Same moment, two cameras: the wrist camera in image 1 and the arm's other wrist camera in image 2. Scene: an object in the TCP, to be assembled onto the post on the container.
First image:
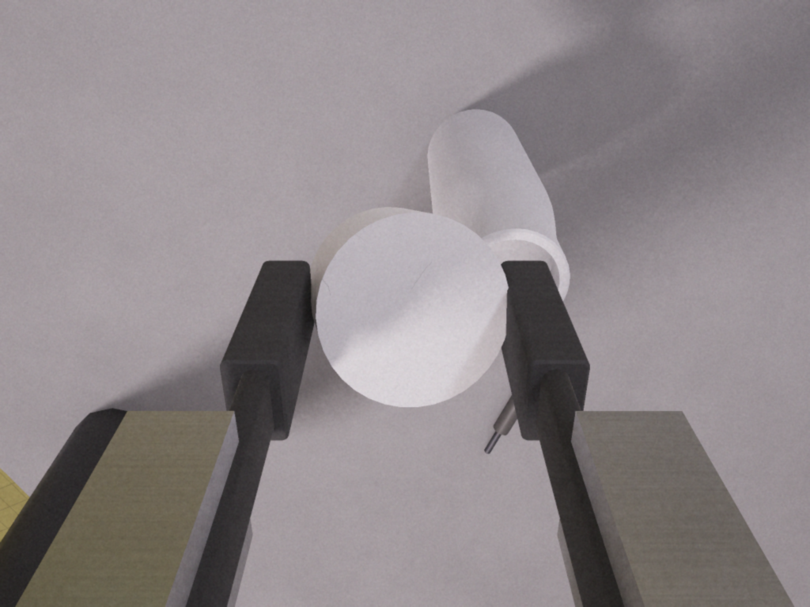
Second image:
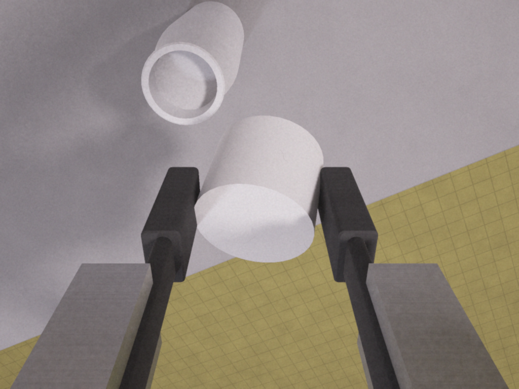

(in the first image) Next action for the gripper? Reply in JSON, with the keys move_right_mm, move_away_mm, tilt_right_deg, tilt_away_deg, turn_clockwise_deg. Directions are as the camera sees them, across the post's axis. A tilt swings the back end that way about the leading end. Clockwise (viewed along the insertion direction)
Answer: {"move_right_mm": 32.2, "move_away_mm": 22.5, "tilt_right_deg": -14, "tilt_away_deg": 17, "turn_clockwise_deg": 0}
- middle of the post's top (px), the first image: (511, 283)
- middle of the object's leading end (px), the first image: (388, 287)
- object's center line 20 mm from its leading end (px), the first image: (404, 301)
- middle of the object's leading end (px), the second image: (270, 158)
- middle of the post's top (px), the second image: (183, 85)
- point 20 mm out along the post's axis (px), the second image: (174, 99)
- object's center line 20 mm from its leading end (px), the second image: (259, 198)
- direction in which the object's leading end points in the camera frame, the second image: [0.19, -0.73, 0.66]
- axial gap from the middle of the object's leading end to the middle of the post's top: 35.2 mm
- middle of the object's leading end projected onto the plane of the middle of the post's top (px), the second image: (268, 125)
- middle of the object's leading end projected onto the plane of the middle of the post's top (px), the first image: (391, 230)
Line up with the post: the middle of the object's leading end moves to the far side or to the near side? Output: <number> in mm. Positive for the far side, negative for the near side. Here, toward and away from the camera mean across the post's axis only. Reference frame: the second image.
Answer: -8.0
